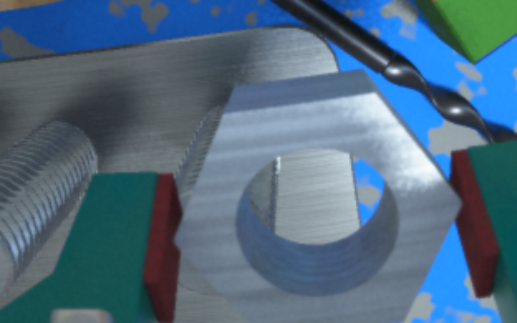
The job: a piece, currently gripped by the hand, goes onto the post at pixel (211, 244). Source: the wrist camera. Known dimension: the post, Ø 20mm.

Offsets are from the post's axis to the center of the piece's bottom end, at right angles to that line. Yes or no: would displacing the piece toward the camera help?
No
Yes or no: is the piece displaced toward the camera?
Yes
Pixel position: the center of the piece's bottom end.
(314, 181)
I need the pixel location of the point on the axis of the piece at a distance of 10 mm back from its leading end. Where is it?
(316, 205)
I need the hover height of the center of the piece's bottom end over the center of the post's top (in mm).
4.3
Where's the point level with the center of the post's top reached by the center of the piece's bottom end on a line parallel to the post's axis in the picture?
(313, 172)
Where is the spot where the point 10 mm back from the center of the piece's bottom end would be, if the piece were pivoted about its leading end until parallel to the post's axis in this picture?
(316, 206)
